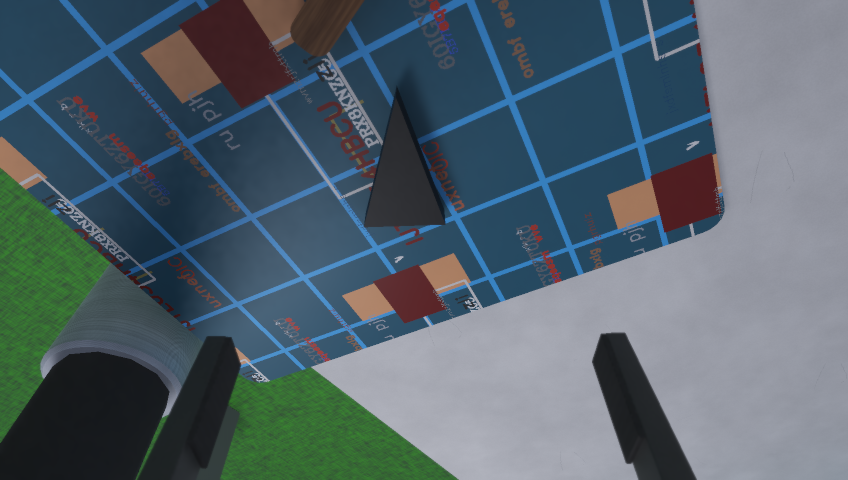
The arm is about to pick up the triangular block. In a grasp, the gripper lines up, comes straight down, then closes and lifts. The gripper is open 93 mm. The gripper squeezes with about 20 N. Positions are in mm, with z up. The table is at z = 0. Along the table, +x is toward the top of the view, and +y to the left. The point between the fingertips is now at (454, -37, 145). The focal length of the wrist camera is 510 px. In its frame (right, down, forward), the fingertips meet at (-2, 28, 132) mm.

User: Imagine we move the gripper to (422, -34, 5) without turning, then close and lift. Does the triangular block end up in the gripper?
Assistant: Yes
